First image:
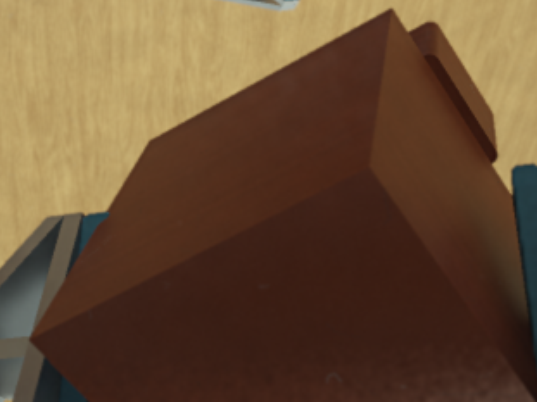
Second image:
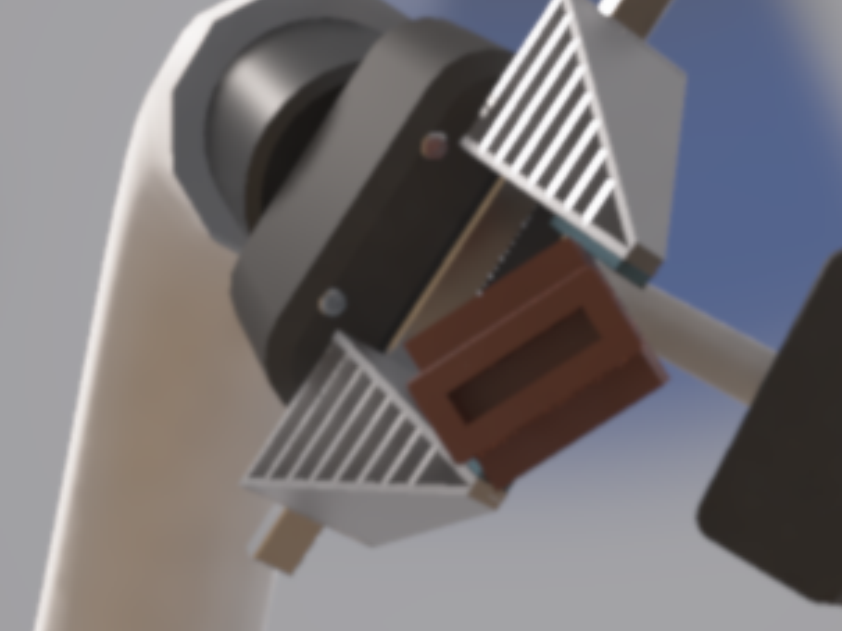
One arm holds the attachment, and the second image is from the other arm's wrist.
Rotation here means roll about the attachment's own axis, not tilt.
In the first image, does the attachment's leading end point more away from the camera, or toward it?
away
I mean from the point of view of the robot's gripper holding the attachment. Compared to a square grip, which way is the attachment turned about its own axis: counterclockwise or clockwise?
counterclockwise
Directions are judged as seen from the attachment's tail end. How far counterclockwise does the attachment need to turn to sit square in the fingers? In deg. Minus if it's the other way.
-23
